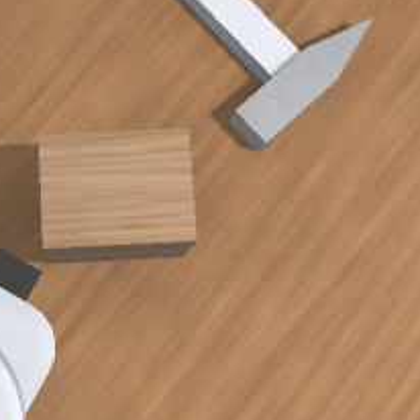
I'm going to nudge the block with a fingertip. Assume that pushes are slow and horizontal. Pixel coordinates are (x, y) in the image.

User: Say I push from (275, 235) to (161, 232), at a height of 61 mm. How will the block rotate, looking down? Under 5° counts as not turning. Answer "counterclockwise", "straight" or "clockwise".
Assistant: clockwise
